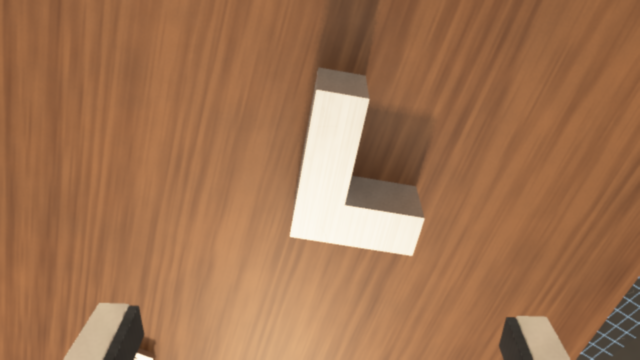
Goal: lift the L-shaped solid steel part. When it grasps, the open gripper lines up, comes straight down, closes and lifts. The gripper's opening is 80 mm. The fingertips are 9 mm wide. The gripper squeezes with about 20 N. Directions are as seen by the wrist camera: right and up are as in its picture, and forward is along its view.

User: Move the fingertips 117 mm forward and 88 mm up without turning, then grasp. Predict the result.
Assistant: The fingers miss it, and close on air.
